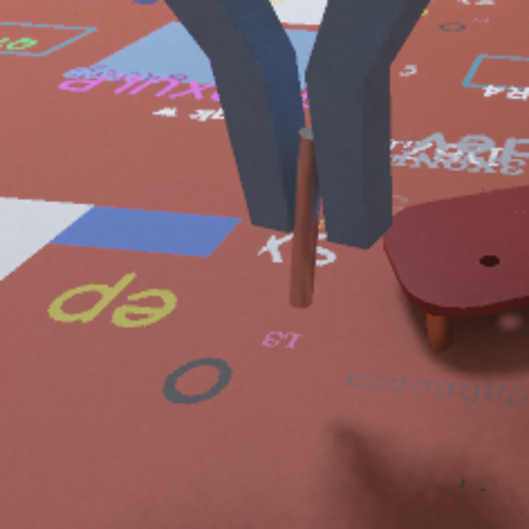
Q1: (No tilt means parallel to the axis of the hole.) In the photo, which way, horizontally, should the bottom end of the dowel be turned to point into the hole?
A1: Right
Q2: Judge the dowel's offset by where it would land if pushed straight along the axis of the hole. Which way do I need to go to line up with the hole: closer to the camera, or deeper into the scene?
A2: Deeper into the scene.
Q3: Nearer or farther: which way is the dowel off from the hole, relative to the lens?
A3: Nearer
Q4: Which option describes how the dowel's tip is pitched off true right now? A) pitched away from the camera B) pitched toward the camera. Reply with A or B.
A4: A
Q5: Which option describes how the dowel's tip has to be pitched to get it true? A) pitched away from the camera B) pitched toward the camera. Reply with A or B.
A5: B
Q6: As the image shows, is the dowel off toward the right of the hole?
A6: No
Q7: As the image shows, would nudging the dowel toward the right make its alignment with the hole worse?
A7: No
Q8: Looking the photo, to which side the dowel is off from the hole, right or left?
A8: Left
